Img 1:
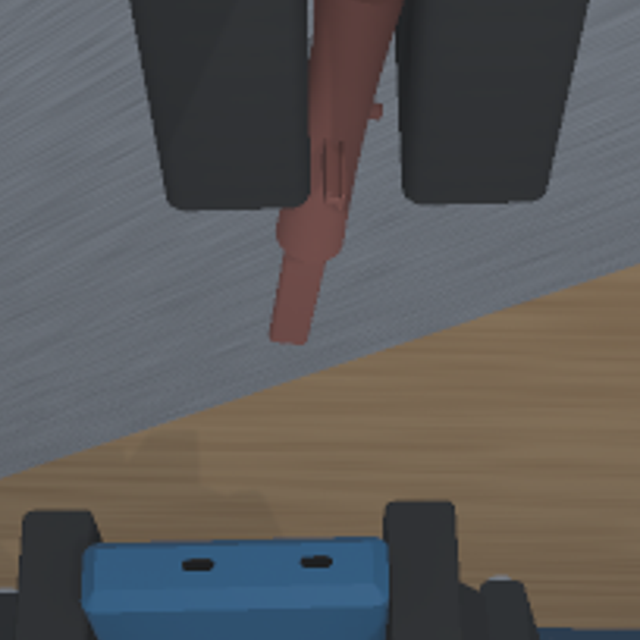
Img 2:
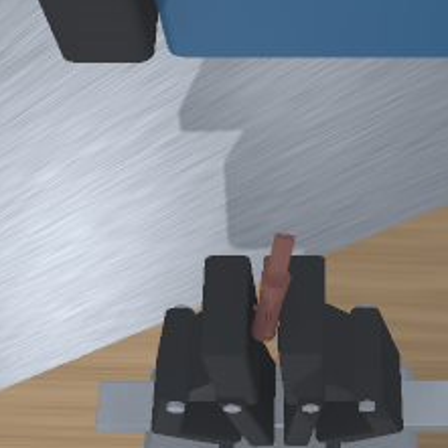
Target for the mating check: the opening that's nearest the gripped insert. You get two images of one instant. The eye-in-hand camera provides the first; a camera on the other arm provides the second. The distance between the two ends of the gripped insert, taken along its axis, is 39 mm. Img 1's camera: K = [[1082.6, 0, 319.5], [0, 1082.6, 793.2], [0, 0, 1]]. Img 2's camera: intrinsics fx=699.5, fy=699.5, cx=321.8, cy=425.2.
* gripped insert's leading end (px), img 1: (287, 338)
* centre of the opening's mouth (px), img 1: (316, 561)
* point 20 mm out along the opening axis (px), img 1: (312, 479)
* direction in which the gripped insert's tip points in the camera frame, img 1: [-0.17, 0.26, 0.95]
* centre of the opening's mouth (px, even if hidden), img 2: (252, 35)
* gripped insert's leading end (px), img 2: (285, 236)
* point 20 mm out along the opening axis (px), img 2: (264, 140)
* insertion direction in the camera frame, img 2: [0.00, -0.31, -0.95]
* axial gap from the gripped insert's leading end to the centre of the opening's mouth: 46.0 mm
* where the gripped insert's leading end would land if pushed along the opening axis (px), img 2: (267, 39)
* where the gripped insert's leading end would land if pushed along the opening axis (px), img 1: (302, 567)
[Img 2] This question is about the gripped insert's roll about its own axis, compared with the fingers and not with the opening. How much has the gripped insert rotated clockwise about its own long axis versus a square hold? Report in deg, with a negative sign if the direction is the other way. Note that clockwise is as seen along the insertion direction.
0.3
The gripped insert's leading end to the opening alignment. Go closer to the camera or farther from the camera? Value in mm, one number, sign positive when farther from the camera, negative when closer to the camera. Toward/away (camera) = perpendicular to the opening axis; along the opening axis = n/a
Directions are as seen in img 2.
1.0
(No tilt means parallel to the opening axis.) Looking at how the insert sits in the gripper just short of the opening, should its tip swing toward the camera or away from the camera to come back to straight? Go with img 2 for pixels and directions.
Its tip should swing 1.9° toward the camera.
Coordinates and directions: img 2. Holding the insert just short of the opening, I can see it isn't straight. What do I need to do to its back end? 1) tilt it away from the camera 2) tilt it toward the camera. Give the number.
1
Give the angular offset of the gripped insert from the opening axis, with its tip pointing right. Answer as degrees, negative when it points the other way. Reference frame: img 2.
10.9
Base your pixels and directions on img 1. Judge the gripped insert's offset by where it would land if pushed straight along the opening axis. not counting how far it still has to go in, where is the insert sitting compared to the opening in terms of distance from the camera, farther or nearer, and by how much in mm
nearer, 0.7 mm
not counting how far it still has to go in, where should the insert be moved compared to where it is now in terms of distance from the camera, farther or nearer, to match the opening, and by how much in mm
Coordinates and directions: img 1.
farther, 0.7 mm
